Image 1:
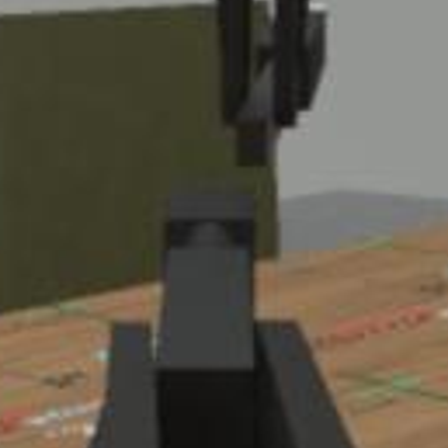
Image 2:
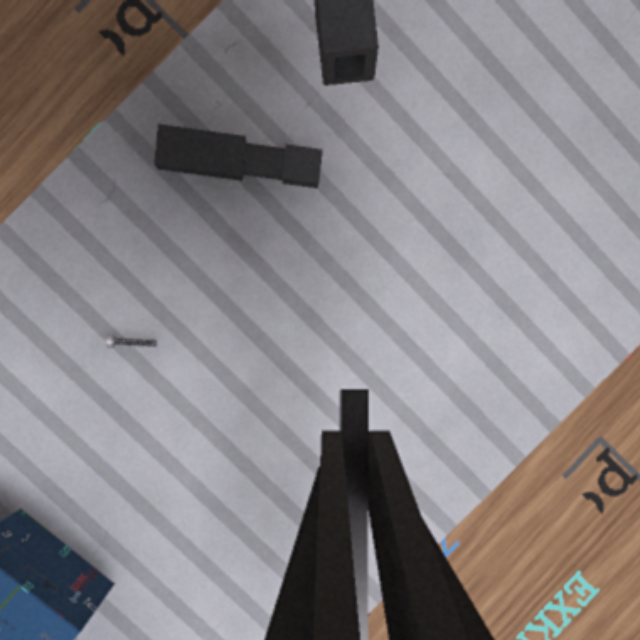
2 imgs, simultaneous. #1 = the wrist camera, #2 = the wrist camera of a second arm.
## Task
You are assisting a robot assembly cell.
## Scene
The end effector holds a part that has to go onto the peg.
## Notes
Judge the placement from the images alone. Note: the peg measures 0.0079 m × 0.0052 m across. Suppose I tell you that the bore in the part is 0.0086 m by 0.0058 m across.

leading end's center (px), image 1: (210, 239)
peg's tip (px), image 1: (252, 143)
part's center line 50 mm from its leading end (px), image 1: (205, 391)
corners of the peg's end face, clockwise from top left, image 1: (236, 119), (267, 119), (267, 166), (236, 166)
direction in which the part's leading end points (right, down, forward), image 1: [0.04, -0.28, 0.96]
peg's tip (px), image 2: (353, 389)
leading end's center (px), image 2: (349, 67)
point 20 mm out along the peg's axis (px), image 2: (354, 285)
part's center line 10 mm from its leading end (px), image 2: (343, 16)
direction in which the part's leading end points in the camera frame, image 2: [0.11, 0.99, -0.02]
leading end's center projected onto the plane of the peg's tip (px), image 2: (348, 389)
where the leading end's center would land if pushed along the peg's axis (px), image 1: (258, 135)

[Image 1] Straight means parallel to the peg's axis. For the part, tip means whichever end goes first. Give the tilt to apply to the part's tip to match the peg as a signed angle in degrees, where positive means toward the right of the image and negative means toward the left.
+7°

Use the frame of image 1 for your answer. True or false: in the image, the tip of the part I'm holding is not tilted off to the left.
False

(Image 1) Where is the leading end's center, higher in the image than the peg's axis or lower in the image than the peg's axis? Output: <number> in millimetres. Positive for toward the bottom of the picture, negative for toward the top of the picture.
-1.4

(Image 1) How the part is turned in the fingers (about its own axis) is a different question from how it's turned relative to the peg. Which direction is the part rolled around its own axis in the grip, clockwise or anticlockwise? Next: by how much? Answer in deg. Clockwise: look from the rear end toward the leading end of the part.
0 deg

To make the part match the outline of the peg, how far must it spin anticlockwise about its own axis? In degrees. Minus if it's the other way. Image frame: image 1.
1

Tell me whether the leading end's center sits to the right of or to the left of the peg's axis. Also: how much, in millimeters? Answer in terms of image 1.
right, 1.1 mm

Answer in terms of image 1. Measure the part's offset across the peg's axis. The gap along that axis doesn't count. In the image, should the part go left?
Yes
